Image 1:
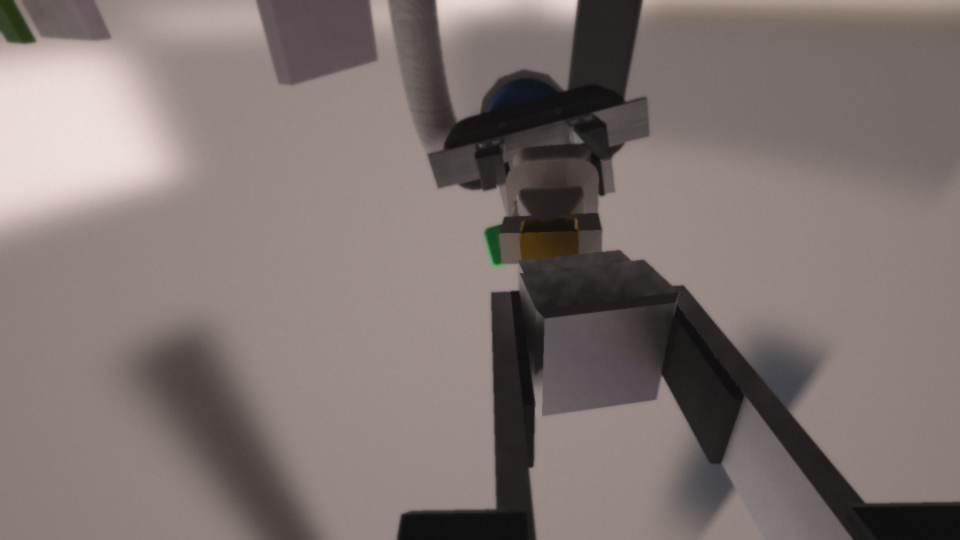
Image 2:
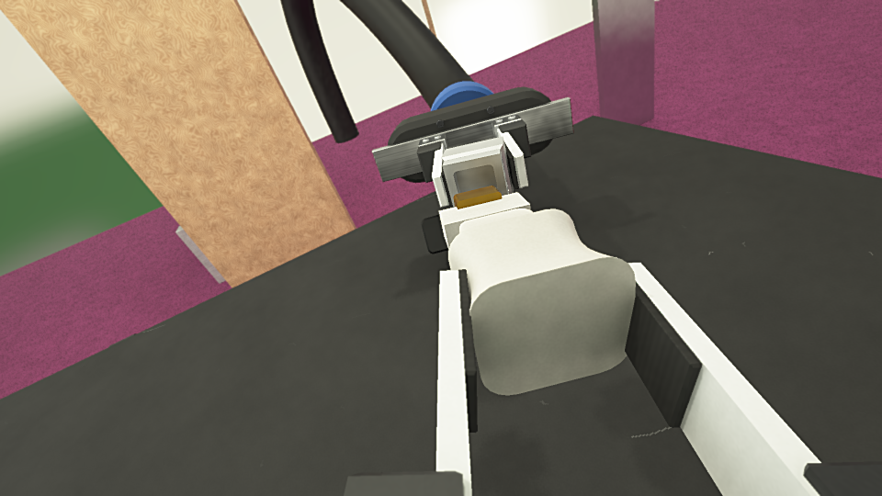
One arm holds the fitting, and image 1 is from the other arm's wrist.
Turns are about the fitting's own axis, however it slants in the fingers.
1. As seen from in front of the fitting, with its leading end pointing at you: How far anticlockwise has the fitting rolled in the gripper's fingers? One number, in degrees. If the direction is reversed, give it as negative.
-8
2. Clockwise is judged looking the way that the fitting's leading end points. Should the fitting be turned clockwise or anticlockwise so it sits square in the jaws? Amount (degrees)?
8 degrees clockwise
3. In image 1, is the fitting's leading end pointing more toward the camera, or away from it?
toward
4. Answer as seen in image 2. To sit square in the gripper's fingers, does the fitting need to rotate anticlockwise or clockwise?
clockwise
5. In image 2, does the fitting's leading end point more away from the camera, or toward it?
away
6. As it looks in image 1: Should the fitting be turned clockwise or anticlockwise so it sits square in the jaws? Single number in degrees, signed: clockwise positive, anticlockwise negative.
-8
